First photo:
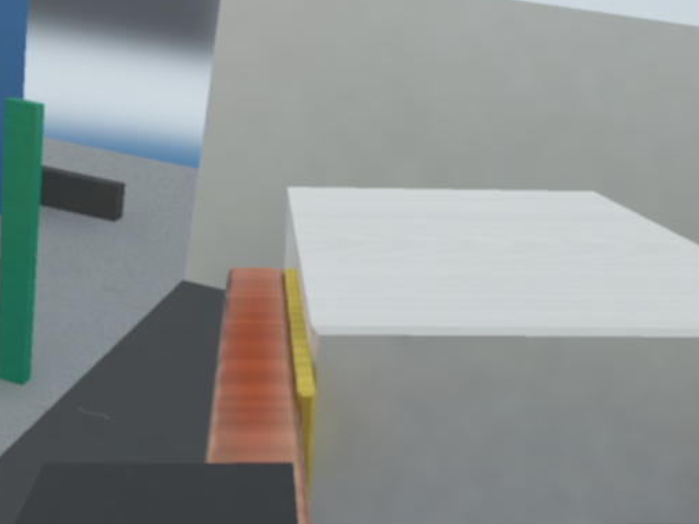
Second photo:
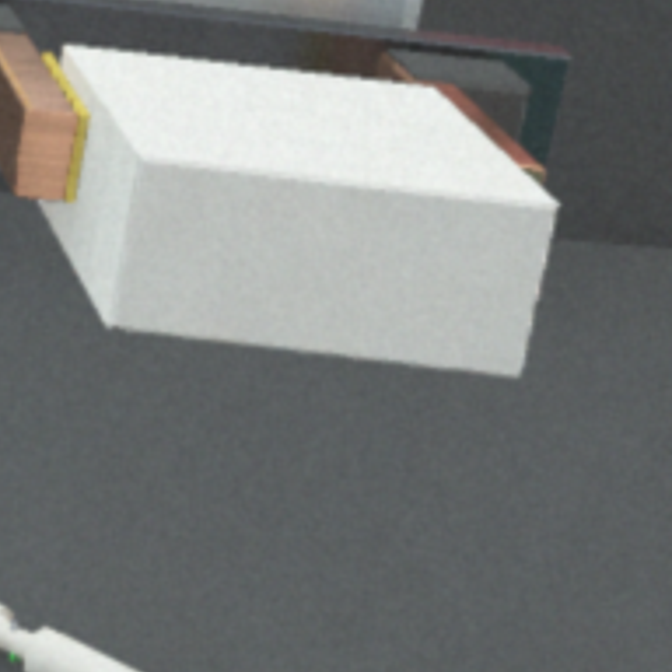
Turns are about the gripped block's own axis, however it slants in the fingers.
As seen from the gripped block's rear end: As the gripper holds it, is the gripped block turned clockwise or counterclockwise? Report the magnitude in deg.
0°
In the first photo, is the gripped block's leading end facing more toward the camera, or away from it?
away
